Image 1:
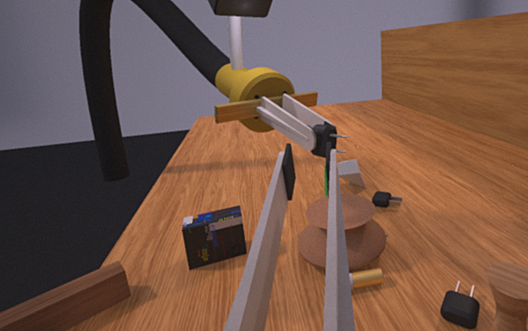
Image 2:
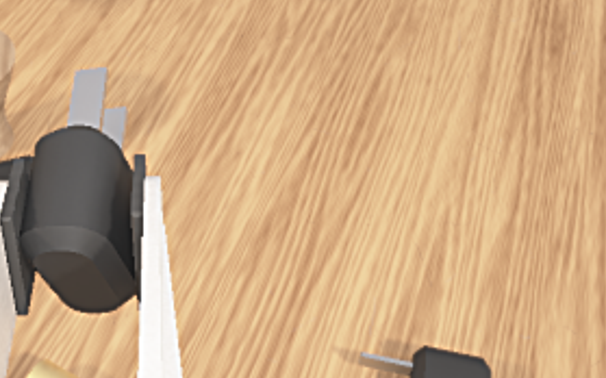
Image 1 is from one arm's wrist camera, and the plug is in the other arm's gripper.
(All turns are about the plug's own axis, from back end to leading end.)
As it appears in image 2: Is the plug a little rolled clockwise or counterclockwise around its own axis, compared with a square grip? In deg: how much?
counterclockwise, 13°
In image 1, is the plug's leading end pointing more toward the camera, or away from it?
toward
